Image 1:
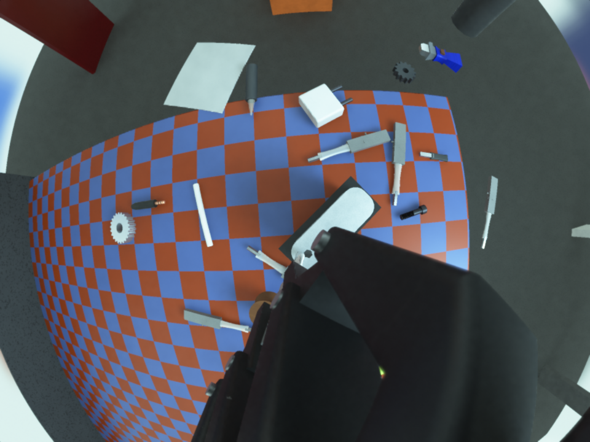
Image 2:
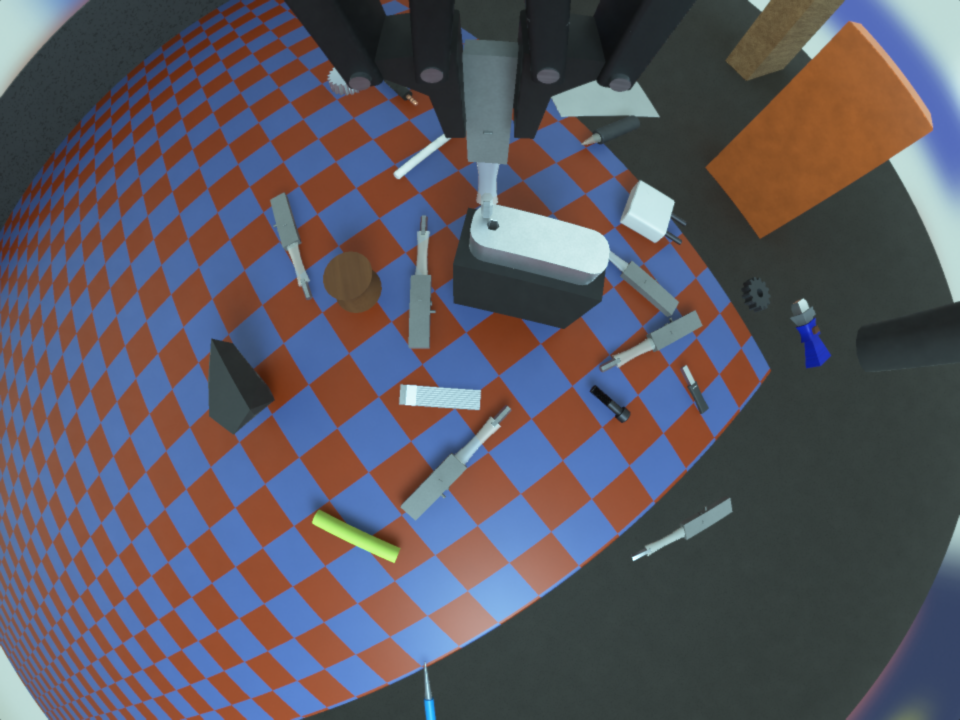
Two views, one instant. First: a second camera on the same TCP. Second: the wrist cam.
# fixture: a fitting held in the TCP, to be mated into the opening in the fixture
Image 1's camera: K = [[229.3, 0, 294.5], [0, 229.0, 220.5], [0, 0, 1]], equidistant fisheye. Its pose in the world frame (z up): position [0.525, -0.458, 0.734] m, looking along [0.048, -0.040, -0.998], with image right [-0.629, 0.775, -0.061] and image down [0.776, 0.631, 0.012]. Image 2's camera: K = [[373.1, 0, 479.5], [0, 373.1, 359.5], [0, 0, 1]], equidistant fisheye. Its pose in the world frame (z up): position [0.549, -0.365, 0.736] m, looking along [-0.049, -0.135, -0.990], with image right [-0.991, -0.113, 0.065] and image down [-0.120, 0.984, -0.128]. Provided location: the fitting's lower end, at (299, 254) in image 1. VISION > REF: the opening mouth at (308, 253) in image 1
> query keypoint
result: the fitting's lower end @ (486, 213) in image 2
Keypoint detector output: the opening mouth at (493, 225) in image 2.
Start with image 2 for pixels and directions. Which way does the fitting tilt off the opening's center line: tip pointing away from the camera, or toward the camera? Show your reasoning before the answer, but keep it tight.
If it were straight, the fitting would be seen about 30° from end-on
It's seen about 27° from end-on
Its back end leans 30 - 27 = 3° toward the camera, so its tip points away from the camera
Answer: away
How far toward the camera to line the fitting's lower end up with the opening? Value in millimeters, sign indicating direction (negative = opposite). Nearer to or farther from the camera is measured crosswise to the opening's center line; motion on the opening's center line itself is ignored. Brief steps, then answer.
Tip at (486, 213), opening at (493, 225)
Gap along the axis ≈ 2.4 mm
Pushed straight in, it lands at (486, 216)
Its miss has a component of 7.1 px away from the camera
Scale that way ≈ 1.96 px/mm
Offset = 7.1 / 1.96 = 3.6 mm
Answer: 3.6
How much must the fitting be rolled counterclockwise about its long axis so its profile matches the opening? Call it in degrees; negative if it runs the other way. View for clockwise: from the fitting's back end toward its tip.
-7
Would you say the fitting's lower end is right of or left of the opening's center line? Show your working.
Tip at (486, 213), opening at (493, 225)
Gap along the axis ≈ 2.4 mm
Pushed straight in, it lands at (486, 216)
Its miss has a component of 8.3 px left
Scale that way ≈ 2.3 px/mm
Offset = 8.3 / 2.3 = 3.6 mm
Answer: left
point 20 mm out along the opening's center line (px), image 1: (307, 259)
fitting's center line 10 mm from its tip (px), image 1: (299, 258)
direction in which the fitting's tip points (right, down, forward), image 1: [0.06, -0.09, 0.99]
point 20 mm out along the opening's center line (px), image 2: (498, 201)
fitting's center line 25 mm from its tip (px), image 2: (487, 183)
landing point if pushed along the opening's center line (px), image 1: (299, 254)
